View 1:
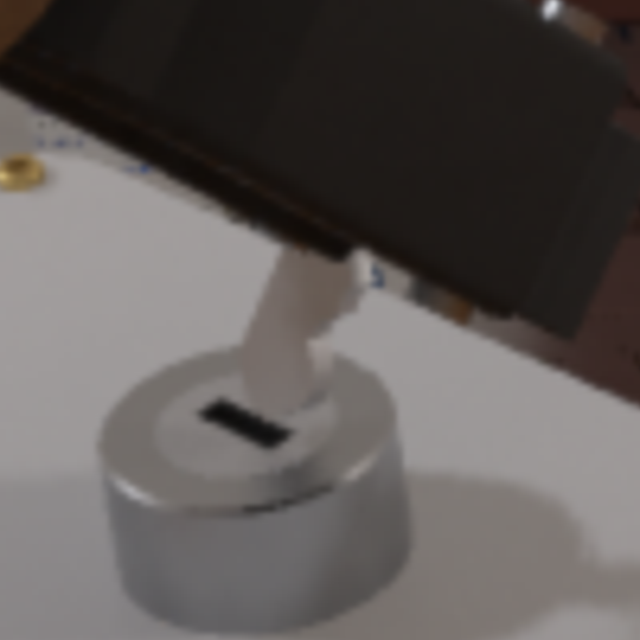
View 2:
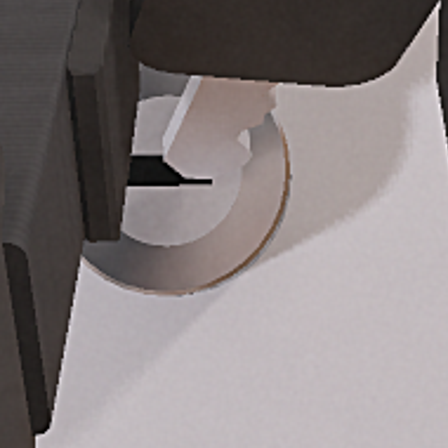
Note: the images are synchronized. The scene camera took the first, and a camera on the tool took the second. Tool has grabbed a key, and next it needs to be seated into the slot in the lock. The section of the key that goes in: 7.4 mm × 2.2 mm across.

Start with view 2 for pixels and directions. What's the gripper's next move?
Swing the key's rear end 17° left and 22° down in the image, pivoting on its leading end. Move the key 3 mm left. Then slide it straight in.
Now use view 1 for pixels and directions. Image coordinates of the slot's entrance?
(245, 424)
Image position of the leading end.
(267, 410)
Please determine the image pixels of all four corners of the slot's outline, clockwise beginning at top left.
(193, 415), (221, 397), (297, 434), (269, 452)
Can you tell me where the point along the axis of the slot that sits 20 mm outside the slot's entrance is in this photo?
(208, 190)
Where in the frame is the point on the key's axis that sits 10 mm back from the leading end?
(316, 297)
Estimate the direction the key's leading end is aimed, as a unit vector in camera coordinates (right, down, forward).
[-0.33, 0.88, 0.33]
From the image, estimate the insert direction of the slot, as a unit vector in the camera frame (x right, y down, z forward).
[0.16, 0.92, 0.37]
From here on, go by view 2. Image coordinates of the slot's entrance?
(167, 169)
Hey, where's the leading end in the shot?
(197, 167)
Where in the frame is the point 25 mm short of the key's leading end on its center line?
(275, 15)
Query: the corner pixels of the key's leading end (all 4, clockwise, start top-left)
(184, 155), (208, 157), (210, 179), (185, 178)
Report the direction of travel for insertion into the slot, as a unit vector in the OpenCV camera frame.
[0.00, 0.23, 0.97]
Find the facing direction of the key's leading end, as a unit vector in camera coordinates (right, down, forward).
[-0.29, 0.57, 0.77]
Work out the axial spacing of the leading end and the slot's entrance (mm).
2 mm
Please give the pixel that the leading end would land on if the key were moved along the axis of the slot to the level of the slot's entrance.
(198, 169)
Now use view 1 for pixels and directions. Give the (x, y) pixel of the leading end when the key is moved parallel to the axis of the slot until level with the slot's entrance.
(271, 437)
